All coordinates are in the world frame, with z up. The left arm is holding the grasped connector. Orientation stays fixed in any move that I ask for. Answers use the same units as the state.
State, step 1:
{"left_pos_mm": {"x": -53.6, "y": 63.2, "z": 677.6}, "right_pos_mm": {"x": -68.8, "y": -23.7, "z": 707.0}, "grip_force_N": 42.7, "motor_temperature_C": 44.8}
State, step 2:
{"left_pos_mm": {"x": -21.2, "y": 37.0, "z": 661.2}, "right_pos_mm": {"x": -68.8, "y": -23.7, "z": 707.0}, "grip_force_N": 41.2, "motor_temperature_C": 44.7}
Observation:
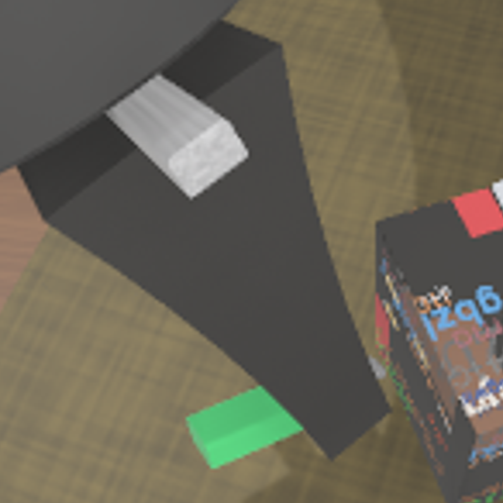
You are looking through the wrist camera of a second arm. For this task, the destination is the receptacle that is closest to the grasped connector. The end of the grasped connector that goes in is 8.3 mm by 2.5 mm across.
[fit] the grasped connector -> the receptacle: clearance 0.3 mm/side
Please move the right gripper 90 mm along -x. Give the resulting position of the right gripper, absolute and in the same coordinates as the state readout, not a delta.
{"x": -158.8, "y": -23.7, "z": 707.0}
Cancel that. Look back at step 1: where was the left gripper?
{"x": -53.6, "y": 63.2, "z": 677.6}
